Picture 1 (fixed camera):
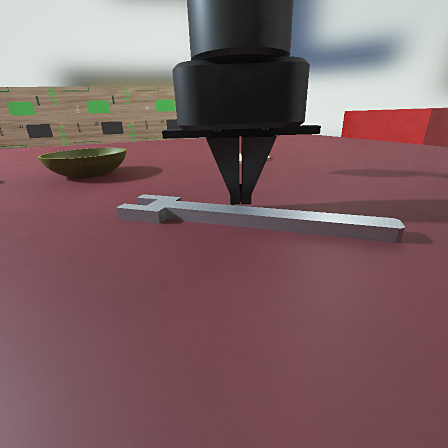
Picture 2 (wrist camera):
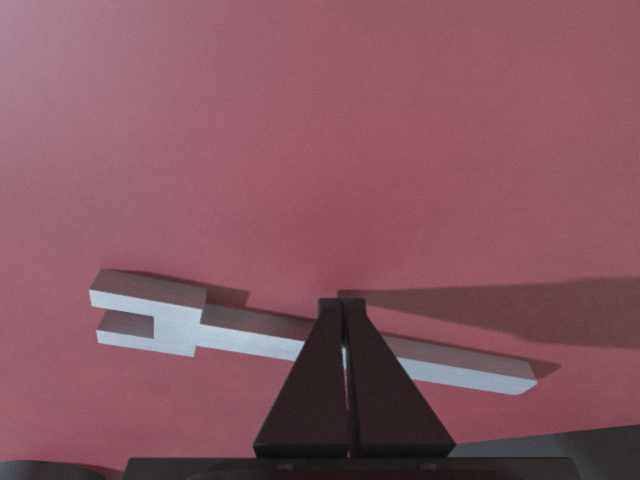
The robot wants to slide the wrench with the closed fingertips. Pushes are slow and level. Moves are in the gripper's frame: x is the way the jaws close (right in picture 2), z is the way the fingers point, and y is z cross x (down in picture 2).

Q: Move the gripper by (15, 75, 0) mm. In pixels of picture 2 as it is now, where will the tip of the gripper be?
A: (362, 388)

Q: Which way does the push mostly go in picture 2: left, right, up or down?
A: down

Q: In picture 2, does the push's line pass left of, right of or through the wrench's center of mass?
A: Right of it

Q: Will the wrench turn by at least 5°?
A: Yes.

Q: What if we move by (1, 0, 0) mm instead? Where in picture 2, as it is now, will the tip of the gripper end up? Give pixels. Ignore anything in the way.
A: (342, 303)

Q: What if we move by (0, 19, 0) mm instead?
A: (338, 330)

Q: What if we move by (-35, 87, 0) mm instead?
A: (270, 397)

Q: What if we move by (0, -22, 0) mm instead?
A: (344, 266)

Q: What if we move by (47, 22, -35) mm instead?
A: (470, 416)
